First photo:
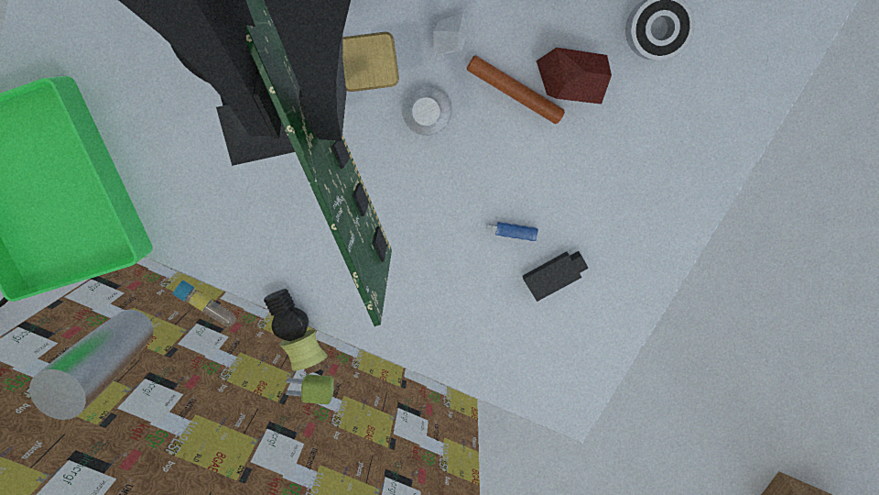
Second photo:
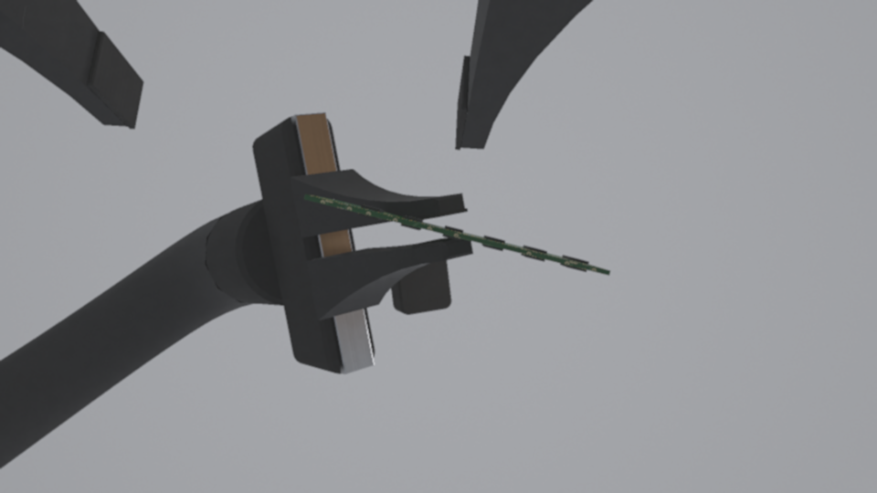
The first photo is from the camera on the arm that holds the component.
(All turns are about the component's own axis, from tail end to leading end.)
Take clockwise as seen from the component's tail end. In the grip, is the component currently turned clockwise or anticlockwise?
anticlockwise
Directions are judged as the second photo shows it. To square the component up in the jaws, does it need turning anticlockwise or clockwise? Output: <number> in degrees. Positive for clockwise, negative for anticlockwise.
-25
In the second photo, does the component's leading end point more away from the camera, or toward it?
toward
